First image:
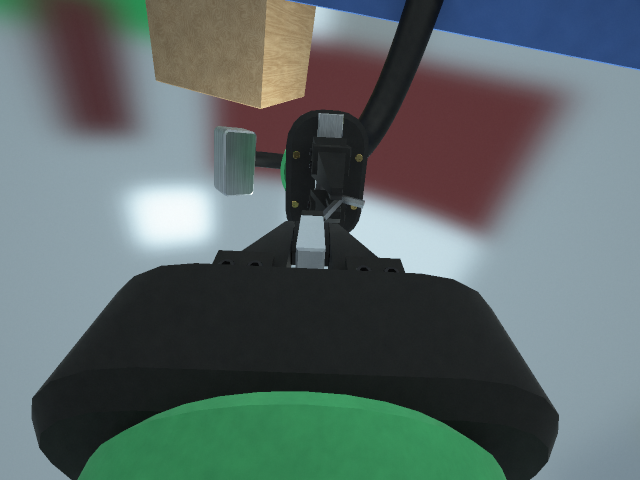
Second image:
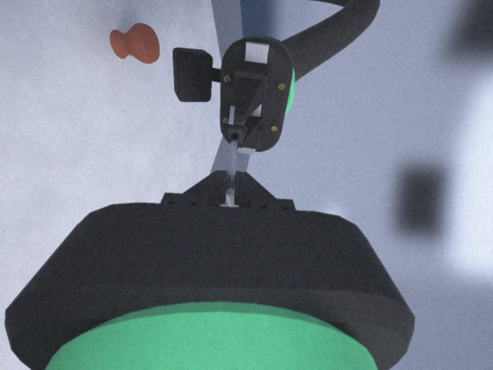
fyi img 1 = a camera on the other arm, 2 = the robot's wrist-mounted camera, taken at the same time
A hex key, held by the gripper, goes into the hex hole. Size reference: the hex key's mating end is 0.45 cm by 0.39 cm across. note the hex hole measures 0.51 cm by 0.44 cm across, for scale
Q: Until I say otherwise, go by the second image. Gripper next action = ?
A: Swing the hex key's back end 18 degrees nearer to the camera, pivoting on its tip. Turn it 7 degrees clockwise, as seen from its back end. Shift the hex key 4 mm nearer to the camera. Then push it straight in.
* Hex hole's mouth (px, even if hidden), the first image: (312, 219)
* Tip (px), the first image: (321, 219)
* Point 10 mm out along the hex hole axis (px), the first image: (312, 212)
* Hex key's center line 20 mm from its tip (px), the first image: (333, 206)
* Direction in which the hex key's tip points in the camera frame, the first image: [-0.30, 0.37, -0.88]
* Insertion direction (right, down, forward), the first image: [0.01, 0.39, -0.92]
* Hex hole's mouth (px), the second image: (234, 136)
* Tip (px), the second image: (234, 142)
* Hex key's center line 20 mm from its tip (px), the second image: (232, 168)
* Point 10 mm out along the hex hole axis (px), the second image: (234, 143)
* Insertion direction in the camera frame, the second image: [-0.02, -0.62, 0.79]
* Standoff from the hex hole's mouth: 1 mm
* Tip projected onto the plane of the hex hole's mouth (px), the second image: (234, 142)
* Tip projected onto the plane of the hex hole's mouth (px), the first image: (321, 219)

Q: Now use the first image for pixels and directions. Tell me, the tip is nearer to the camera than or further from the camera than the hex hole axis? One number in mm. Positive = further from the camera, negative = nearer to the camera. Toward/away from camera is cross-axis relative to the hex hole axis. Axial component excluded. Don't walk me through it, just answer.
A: 0
